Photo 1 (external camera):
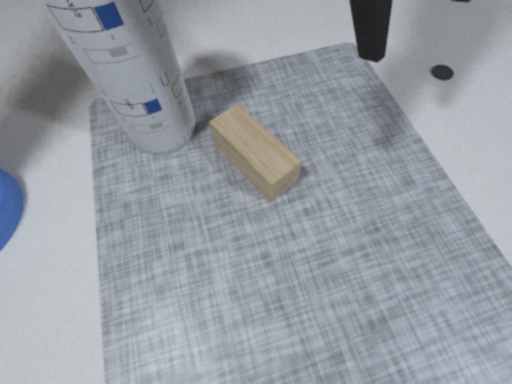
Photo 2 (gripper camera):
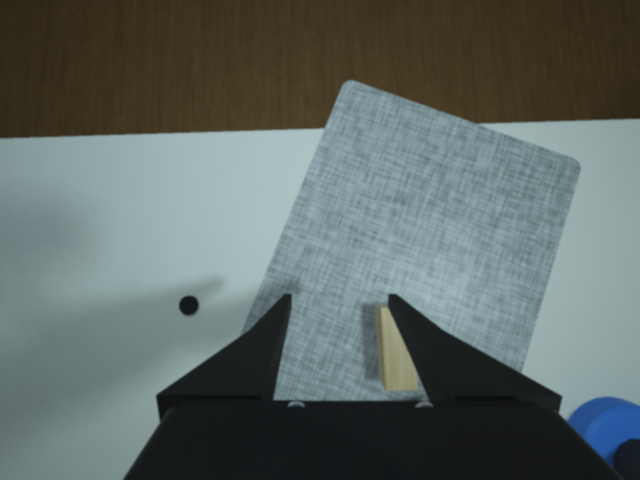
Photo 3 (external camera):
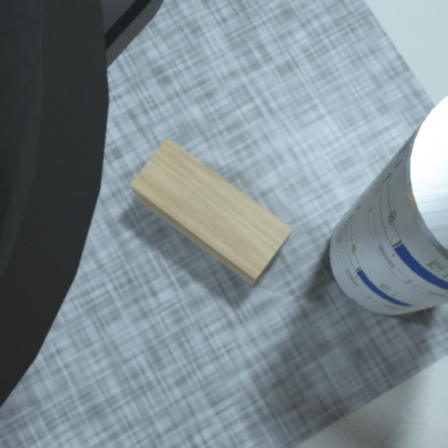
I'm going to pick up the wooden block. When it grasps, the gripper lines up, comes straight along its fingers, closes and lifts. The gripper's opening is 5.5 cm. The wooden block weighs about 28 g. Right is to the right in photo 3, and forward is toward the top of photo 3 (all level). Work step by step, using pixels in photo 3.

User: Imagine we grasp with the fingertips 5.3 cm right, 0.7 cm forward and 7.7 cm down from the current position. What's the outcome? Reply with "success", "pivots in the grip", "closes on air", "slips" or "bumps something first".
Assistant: Open fingertips: (128, 269) and (214, 167)
Their height above the table: 3.0 cm
Way in: clear.
Between the pads: nothing. They close 0.1 cm short of it.
Answer: closes on air
